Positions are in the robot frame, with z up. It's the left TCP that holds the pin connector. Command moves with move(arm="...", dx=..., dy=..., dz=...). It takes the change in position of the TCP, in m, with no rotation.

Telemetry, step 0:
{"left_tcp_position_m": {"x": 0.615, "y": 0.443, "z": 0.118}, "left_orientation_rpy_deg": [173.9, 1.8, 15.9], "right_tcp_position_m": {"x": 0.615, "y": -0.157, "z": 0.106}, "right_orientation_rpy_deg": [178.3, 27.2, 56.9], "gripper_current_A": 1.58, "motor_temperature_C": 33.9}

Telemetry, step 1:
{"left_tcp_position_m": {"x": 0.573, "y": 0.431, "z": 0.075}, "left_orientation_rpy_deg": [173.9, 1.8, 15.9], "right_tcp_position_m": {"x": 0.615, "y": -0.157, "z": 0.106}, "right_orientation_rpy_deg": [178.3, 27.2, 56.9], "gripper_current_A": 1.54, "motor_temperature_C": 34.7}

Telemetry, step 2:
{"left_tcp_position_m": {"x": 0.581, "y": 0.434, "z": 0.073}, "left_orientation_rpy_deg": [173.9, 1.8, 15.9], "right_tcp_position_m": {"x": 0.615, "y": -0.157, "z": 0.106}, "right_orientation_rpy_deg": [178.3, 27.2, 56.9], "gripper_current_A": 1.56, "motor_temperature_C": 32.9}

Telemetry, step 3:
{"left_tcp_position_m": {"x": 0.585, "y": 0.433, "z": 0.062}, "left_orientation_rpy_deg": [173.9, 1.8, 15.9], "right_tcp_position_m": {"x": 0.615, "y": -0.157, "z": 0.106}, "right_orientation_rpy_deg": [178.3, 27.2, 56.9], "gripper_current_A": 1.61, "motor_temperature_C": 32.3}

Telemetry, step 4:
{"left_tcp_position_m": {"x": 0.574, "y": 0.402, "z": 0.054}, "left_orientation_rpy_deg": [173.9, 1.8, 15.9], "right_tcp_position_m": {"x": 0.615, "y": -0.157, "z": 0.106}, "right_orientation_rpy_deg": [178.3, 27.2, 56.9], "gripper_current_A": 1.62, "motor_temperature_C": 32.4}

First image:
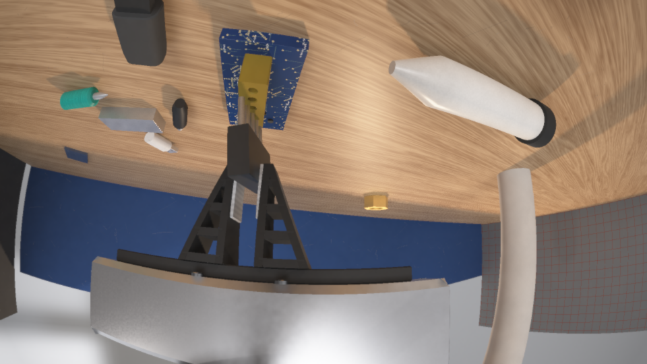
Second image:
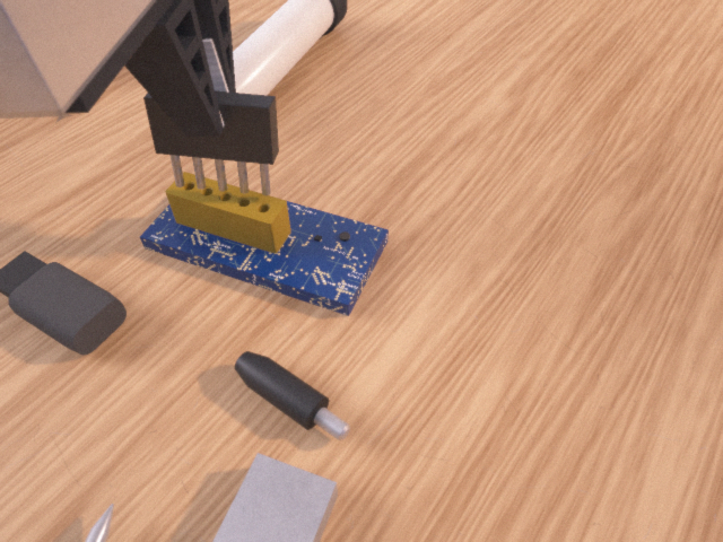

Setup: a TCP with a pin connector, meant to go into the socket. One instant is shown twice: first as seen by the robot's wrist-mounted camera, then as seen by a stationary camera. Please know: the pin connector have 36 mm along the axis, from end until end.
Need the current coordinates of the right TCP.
{"x": 0.615, "y": -0.157, "z": 0.106}
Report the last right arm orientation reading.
[178.3, 27.2, 56.9]
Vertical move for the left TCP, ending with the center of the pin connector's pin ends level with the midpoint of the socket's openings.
move(arm="left", dx=0.000, dy=0.000, dz=-0.003)
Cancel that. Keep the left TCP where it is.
move(arm="left", dx=0.000, dy=0.000, dz=0.000)
